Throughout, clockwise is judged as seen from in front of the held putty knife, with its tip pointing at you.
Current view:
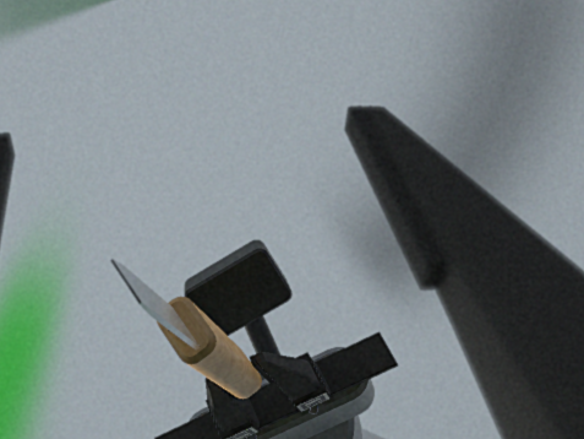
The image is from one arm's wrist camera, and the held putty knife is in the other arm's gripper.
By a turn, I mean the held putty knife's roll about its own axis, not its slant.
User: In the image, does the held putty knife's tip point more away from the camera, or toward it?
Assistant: toward
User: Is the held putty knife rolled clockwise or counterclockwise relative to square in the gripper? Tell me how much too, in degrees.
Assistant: 11.9° counterclockwise
